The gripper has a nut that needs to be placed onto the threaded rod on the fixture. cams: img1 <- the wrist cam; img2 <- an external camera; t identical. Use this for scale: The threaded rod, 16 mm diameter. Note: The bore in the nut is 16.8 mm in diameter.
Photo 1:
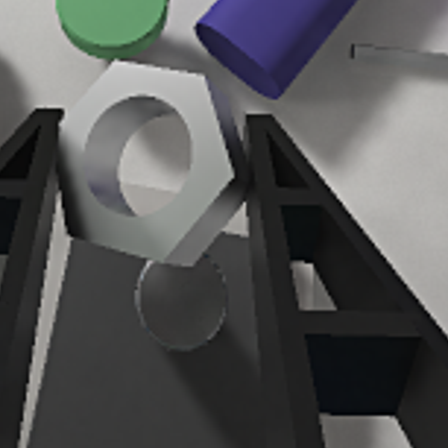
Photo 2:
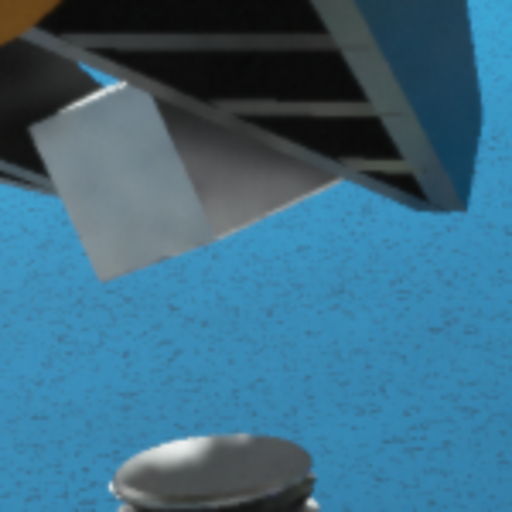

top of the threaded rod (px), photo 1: (182, 296)
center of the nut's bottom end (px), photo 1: (167, 168)
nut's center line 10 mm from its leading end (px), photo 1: (145, 158)
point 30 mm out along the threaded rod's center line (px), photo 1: (191, 289)
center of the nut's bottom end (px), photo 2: (265, 205)
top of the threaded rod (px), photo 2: (211, 464)
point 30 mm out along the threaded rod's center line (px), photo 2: (165, 80)
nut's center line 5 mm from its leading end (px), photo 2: (239, 148)
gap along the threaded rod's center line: 16 mm
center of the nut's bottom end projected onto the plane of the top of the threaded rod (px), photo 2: (286, 392)
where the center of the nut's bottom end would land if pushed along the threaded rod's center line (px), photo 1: (165, 184)
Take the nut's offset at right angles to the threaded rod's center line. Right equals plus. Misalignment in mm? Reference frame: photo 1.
-3 mm
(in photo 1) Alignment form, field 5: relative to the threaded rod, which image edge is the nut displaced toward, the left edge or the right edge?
Left edge
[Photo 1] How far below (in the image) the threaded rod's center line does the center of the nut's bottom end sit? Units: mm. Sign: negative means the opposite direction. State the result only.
-18
